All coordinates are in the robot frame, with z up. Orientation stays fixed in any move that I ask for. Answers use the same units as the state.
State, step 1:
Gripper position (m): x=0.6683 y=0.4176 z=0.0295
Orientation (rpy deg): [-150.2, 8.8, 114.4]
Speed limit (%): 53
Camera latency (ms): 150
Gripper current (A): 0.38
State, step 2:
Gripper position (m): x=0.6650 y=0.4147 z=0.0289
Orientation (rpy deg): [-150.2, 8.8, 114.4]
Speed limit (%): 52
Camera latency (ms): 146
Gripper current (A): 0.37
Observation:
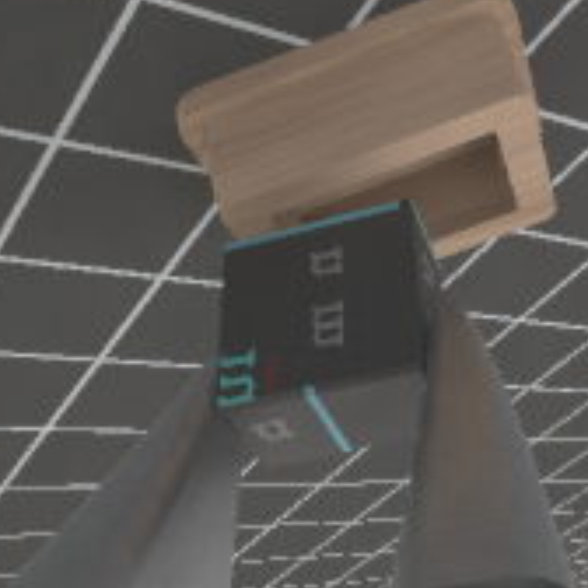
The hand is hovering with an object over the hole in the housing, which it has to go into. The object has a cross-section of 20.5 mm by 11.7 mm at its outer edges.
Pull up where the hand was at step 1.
x=0.6683 y=0.4176 z=0.0295
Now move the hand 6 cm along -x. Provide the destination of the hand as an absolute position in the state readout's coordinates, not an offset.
x=0.6050 y=0.4147 z=0.0289
